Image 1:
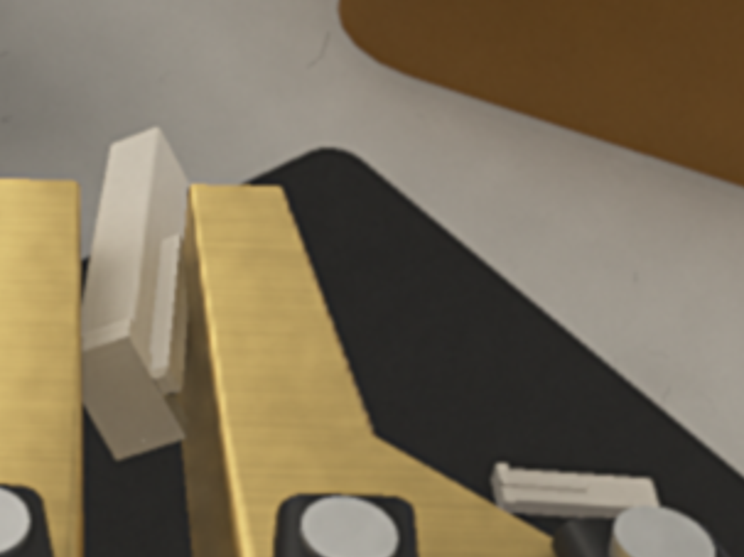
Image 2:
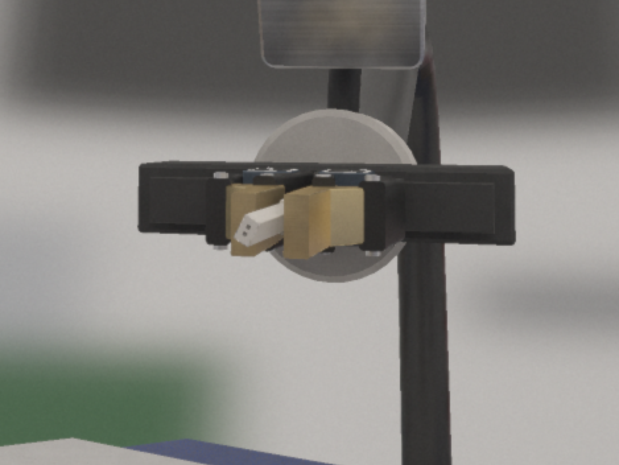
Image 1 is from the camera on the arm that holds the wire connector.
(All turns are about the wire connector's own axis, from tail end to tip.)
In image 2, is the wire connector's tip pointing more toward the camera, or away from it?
Toward
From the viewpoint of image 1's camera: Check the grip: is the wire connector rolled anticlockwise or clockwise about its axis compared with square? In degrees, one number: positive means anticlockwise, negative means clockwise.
29
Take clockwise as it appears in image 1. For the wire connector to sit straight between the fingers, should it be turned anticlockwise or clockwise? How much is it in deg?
29 degrees clockwise
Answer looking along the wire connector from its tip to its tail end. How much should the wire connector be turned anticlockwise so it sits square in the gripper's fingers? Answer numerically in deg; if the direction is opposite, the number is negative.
29
